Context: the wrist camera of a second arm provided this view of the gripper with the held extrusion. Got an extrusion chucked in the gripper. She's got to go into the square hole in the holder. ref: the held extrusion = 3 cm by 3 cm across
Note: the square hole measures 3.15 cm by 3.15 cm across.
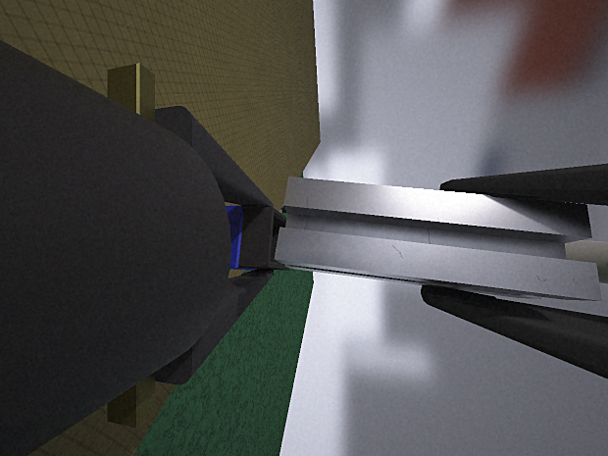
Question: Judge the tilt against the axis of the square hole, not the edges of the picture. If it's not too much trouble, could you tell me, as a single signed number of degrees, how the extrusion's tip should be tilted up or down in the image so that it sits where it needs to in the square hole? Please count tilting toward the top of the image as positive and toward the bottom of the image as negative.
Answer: -6.8°
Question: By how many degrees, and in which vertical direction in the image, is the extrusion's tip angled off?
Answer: 6.8° up
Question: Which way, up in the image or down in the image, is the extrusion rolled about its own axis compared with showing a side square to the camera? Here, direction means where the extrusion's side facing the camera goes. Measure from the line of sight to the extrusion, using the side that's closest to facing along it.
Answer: Up
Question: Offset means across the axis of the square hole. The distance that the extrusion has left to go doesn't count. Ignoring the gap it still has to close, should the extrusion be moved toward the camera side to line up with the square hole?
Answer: No
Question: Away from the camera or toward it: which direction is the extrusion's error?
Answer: Toward the camera.
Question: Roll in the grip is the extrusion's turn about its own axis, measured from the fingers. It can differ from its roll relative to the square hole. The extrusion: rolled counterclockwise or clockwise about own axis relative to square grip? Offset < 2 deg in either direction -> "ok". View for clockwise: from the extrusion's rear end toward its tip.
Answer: Clockwise
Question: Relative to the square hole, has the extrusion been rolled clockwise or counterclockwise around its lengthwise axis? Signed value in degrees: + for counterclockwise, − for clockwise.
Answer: -3.2
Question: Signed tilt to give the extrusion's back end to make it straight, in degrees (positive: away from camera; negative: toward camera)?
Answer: -9.0°
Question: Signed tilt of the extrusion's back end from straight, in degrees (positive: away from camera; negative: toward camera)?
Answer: +9.0°
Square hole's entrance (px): (282, 241)
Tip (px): (288, 227)
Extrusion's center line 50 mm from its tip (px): (415, 242)
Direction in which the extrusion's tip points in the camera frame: [-0.99, -0.11, 0.09]
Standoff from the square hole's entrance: 30.8 mm
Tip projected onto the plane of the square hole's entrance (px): (223, 228)
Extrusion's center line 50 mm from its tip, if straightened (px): (422, 226)
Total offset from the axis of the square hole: 68.5 mm
